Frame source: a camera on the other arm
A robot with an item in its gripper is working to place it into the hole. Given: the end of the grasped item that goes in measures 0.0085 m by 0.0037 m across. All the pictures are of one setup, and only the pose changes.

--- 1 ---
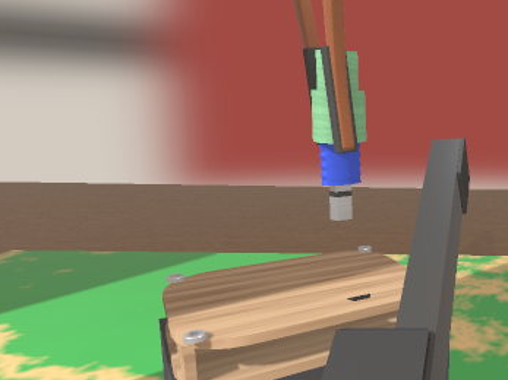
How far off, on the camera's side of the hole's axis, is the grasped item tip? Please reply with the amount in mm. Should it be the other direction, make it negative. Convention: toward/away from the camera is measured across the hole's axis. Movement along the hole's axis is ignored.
-7.9
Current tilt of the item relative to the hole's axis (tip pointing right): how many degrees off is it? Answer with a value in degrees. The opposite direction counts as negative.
0.5
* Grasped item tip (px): [343, 218]
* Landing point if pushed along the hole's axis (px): [344, 291]

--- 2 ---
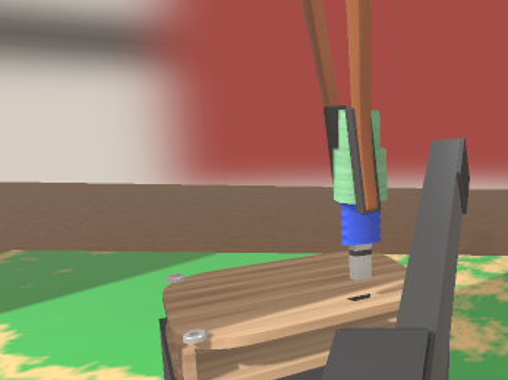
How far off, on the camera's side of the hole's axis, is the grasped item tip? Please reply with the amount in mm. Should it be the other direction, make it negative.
1.5
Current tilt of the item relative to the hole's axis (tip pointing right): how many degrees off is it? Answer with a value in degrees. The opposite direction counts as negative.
0.0
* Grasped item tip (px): [362, 277]
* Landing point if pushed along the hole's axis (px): [362, 299]

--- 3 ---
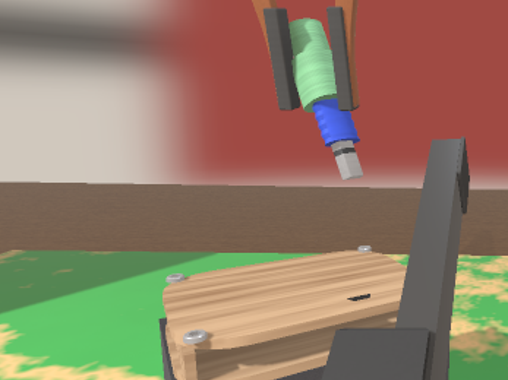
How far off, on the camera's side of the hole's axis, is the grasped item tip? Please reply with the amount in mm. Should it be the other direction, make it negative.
-4.0
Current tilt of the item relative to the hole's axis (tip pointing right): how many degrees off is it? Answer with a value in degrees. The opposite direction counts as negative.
16.6
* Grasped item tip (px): [354, 177]
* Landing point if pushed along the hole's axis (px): [357, 294]

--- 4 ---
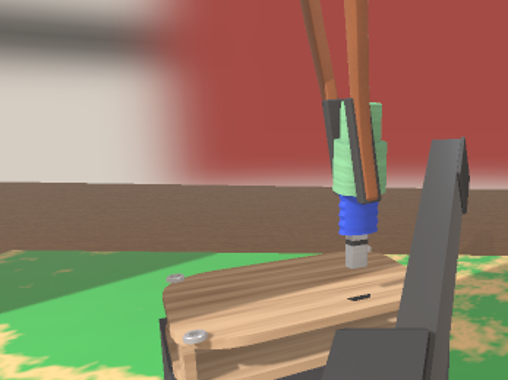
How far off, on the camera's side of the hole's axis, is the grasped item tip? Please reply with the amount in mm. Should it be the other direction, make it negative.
-3.9
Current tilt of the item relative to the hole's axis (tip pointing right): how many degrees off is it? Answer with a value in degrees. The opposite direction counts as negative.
-2.4
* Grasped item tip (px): [357, 266]
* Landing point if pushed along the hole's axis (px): [358, 294]

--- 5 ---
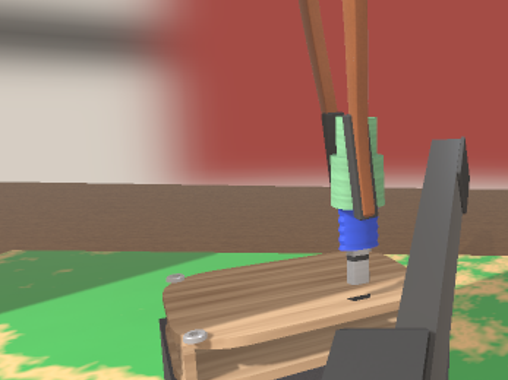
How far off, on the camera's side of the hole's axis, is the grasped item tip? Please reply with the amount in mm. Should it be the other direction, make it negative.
0.0
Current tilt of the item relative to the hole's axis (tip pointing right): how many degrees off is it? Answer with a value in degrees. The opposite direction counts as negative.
0.0
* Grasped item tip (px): [359, 282]
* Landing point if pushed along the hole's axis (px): [360, 297]

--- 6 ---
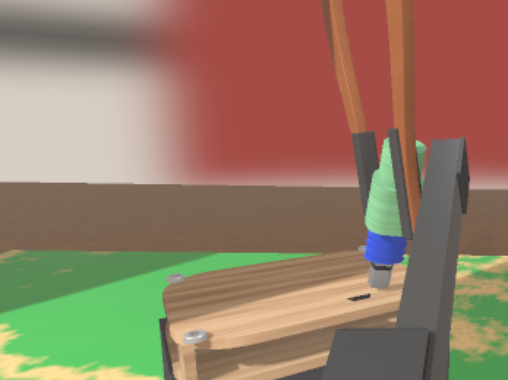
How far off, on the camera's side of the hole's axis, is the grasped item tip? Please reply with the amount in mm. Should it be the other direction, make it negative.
-6.2
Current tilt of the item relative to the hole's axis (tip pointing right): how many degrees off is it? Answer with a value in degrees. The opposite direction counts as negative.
-8.4
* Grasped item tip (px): [378, 285]
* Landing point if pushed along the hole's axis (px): [378, 290]

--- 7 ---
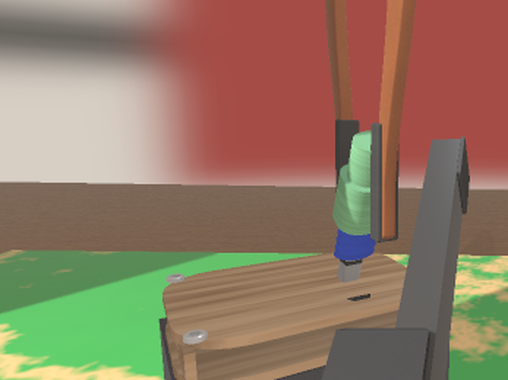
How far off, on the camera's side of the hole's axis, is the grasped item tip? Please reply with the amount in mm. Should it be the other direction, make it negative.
-2.5
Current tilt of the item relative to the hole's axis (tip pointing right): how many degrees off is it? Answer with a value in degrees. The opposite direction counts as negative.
-8.7
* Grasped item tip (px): [349, 278]
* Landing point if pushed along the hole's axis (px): [349, 296]

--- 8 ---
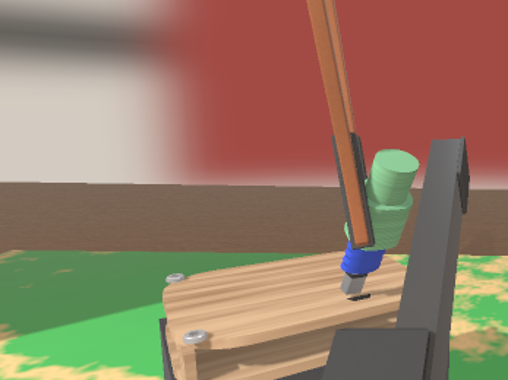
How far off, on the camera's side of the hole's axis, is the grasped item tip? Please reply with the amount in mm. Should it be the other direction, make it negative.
-1.4
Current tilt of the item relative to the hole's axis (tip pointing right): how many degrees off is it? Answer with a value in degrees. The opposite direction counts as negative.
-14.0
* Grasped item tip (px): [352, 290]
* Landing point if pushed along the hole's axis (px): [352, 297]
